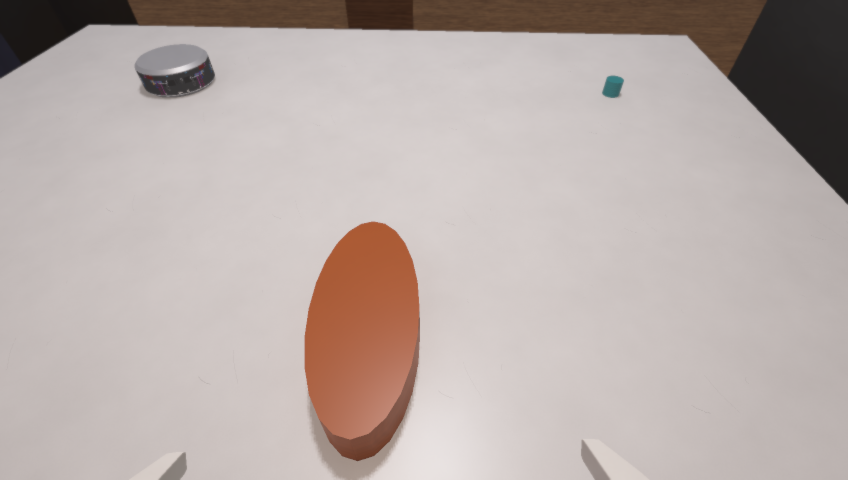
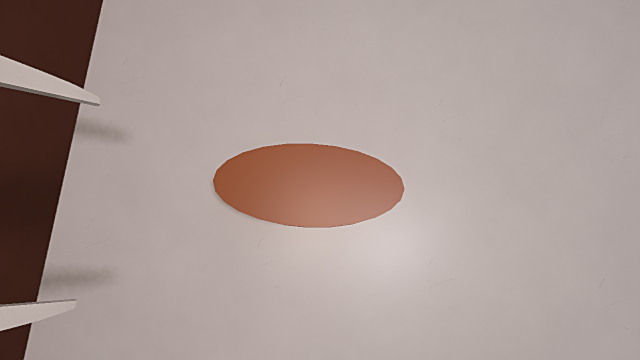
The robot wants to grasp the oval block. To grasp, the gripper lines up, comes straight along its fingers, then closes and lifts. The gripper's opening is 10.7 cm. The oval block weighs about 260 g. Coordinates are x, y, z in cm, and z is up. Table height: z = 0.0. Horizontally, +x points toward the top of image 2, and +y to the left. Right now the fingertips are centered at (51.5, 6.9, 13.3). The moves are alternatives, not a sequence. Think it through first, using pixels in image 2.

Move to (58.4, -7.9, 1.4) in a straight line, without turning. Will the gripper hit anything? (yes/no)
Path of the gripper's tip: (88, 198) to (341, 134)
Height above the table: 13.3 cm to 1.4 cm
After 16.6 cm, a finger hits the oval block at (308, 209).
Answer: yes

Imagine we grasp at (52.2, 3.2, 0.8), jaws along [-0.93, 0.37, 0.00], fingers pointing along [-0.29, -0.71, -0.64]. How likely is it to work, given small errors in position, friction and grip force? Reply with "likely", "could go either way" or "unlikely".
Open fingertips: (191, 261) and (241, 149)
Their height above the table: 0.8 cm
Way in: clear.
The fingers overlap it by 0.8 cm from their tips.
They only catch its edge, so the first finger pushes it aside.
Answer: unlikely

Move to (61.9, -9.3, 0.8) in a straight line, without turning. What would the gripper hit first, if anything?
Path of the gripper's tip: (88, 198) to (356, 99)
Height above the table: 13.3 cm to 0.8 cm
After 18.0 cm, a finger hits the oval block at (315, 178).
Answer: The oval block

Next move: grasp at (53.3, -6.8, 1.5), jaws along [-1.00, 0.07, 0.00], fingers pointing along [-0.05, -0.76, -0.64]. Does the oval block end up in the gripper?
Open fingertips: (325, 252) and (333, 131)
Their height above the table: 1.5 cm
Way in: clear.
The fingers overlap it by 3.3 cm from their tips.
Width at the pads: 6.9 cm
Once gripped, the pads press on it head-on.
Weight: about 260 g
Center of mass: (309, 187)
The pads can hold that.
Answer: Yes

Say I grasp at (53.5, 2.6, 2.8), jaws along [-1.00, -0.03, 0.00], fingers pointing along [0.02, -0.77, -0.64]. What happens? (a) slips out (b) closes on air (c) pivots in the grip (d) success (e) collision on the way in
Open fingertips: (219, 124) and (217, 250)
Their height above the table: 2.8 cm
Way in: clear.
The fingers overlap it by 0.6 cm from their tips.
They meet a corner or a slope.
That's too steep for friction to hold.
Answer: a

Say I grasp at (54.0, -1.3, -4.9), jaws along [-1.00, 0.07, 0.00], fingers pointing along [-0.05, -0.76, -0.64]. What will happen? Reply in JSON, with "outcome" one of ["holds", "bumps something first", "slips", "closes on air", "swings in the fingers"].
Open fingertips: (271, 242) and (279, 141)
Their height above the table: -4.9 cm
Way in: a finger hits the table at (210, 121).
Answer: {"outcome": "bumps something first"}
